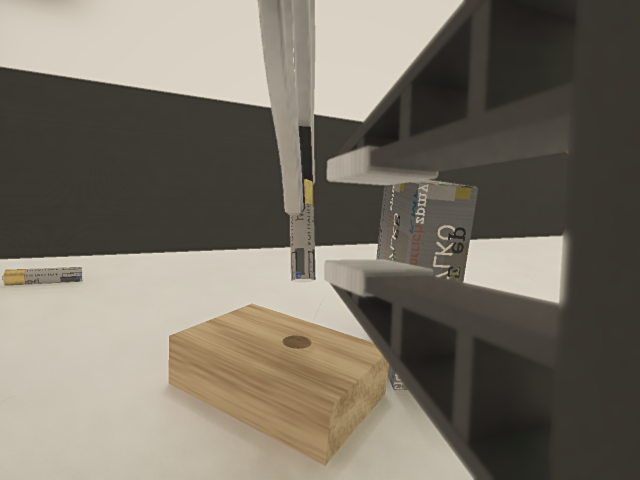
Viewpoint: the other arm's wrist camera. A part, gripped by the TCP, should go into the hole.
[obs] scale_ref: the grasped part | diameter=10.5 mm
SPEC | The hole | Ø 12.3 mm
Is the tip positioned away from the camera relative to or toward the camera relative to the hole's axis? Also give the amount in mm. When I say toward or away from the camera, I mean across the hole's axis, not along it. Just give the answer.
Away, 4.9 mm

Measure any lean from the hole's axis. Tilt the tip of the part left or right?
Left

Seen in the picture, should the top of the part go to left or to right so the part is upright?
right

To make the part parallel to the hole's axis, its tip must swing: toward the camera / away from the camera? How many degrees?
Away, 26°
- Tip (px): (303, 280)
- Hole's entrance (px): (296, 341)
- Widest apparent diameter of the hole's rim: 29 px
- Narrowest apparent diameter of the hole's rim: 13 px
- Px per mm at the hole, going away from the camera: 1.1
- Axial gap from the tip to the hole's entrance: 25.3 mm
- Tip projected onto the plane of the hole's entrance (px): (299, 336)
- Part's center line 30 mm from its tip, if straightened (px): (308, 209)
